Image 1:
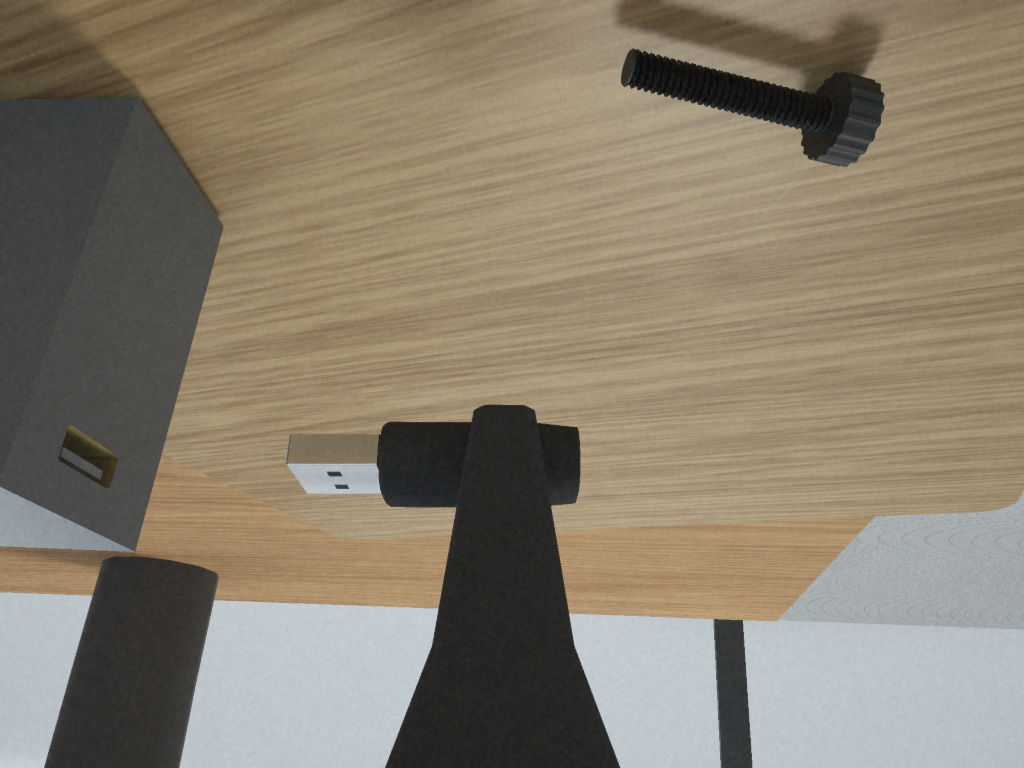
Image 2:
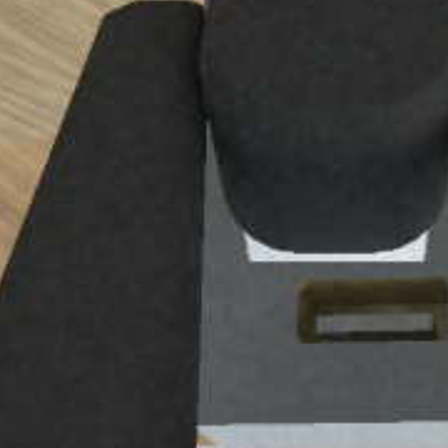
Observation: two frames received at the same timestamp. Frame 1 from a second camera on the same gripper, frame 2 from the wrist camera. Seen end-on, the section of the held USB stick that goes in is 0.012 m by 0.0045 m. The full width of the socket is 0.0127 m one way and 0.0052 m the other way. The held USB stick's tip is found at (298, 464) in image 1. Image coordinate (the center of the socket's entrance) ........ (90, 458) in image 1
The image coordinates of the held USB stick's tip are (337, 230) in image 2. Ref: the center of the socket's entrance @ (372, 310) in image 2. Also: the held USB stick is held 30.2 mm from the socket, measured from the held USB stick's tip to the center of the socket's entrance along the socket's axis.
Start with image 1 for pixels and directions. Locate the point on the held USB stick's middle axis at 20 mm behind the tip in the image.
(444, 465)

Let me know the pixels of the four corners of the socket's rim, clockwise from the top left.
(69, 423), (119, 457), (109, 490), (57, 459)

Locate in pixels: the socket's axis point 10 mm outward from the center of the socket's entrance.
(157, 460)

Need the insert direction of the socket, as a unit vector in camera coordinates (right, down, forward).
[-0.99, -0.02, 0.10]

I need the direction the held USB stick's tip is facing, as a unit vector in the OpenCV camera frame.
[-1.00, -0.01, -0.01]

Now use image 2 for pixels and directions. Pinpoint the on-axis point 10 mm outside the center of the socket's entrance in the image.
(362, 287)

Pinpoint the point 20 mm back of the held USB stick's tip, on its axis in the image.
(334, 136)

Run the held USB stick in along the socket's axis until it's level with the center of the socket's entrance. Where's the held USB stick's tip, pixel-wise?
(373, 309)

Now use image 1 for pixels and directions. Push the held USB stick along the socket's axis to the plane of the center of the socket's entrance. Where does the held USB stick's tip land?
(90, 458)

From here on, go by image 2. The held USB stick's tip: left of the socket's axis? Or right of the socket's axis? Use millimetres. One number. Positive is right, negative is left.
+0.1

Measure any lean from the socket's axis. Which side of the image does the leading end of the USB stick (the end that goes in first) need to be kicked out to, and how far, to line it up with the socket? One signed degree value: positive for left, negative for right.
-5°

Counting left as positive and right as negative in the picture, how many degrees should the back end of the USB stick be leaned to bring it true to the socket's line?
5°

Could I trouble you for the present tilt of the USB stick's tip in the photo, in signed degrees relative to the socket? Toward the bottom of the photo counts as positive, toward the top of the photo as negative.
+3°
